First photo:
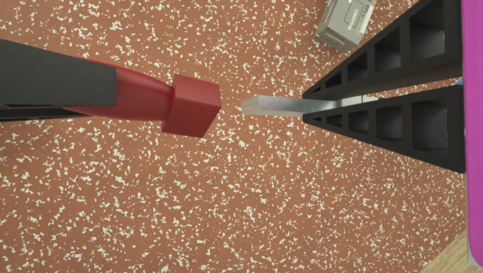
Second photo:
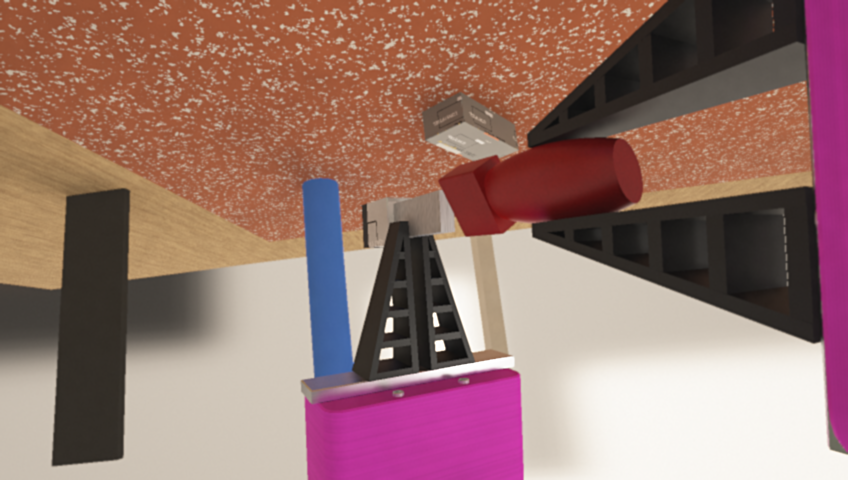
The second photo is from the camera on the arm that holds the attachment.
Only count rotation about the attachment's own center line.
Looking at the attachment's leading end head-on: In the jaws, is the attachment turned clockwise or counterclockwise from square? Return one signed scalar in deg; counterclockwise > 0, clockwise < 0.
-30
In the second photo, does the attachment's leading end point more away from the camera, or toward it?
Away
